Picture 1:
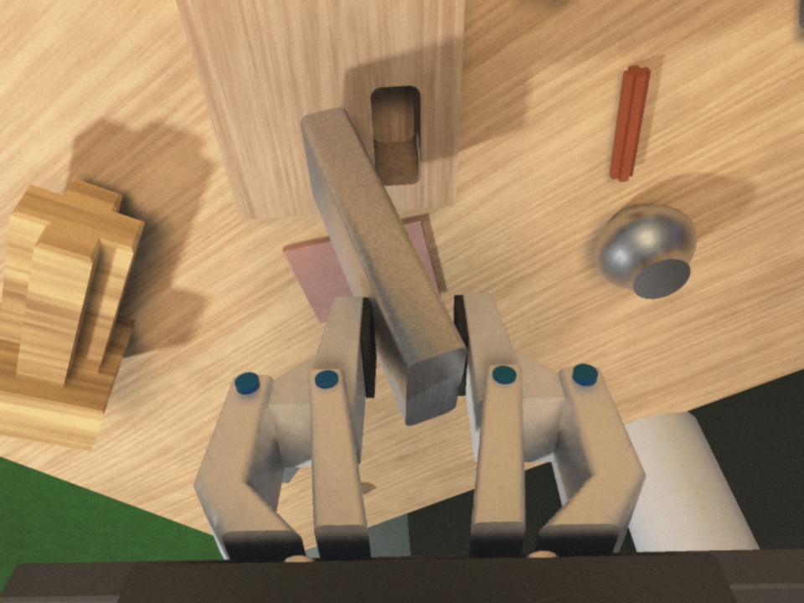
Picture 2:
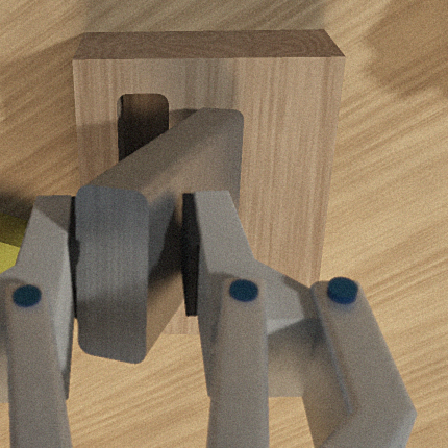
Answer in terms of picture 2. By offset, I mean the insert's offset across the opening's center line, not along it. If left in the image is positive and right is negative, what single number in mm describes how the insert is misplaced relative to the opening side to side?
-20.7 mm

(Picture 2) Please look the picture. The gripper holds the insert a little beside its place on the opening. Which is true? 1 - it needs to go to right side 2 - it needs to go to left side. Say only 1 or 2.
2

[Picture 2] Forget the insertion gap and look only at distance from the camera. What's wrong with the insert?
Too far from the camera.

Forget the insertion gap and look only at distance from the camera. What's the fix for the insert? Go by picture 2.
Move it toward the camera.

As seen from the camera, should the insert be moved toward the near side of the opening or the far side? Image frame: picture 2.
near

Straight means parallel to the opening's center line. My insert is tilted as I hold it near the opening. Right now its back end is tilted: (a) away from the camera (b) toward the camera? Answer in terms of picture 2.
b

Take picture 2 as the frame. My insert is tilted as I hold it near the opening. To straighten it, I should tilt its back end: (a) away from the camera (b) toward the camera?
a

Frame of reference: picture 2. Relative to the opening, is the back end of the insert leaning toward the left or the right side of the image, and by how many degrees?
Toward the left side, 16 degrees
